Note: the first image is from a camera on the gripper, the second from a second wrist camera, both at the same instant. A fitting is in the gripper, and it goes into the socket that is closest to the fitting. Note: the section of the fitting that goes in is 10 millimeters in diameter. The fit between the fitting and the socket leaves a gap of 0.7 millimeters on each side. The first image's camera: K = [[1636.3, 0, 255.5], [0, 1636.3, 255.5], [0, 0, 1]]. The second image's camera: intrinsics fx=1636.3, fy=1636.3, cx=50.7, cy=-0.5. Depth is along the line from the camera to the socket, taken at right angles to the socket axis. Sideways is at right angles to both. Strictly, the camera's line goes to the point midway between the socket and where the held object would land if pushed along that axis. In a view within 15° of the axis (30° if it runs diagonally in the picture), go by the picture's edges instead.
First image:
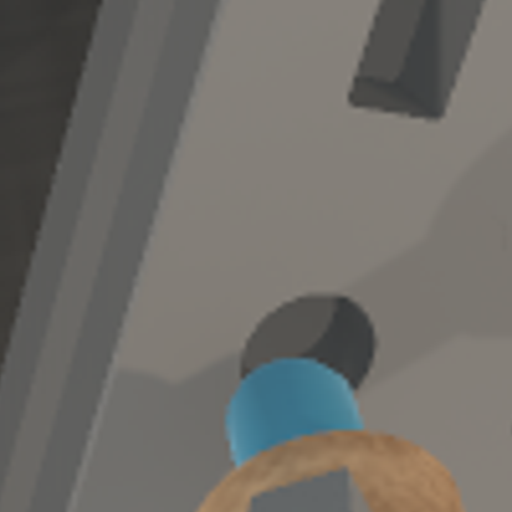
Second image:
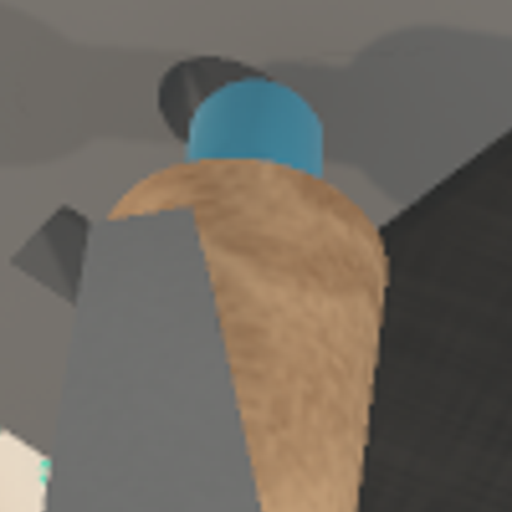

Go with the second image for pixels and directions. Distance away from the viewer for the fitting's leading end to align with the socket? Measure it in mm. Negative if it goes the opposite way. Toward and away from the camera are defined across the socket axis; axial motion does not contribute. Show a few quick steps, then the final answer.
The second image: tip at (257, 122), socket at (227, 112)
The first image: tip at (286, 400), socket at (308, 358)
Let g be the gap along the axis, d the offset away from the second image's camera, and s the offset to the right in the second image
s ≈ 2.5 mm
In the second image it looks -0.3 mm out along the axis: 0.73 g + 0.69 d - 0.01 s = -0.3
In the first image it looks 1.6 mm out along the axis: 0.62 g - 0.66 d - 0.41 s = 1.6
Solving: g = 1.8 mm, d = -2.3 mm
Answer: +2.3
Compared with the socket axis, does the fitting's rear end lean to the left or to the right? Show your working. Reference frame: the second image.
Tip at (257, 122)
20 mm back along its center line: (236, 319)
If it were straight, that would be at (176, 321)
The difference has a component of 53.4 px to the right
At about 15.13 px/mm, that's 53.4 / 15.13 = 3.5 mm
Its rear end leans asin(3.5 / 20) = 10° that way, so its tip points to the left
Answer: right
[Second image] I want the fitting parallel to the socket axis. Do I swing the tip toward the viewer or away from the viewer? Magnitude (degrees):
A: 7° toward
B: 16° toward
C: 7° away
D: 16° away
A
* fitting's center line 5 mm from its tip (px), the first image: (299, 443)
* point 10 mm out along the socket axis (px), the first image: (359, 427)
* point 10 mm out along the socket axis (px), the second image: (188, 203)
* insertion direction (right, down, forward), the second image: [0.36, -0.62, 0.70]
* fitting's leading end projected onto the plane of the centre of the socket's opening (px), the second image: (264, 106)
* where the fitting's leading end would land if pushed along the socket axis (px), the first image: (278, 388)
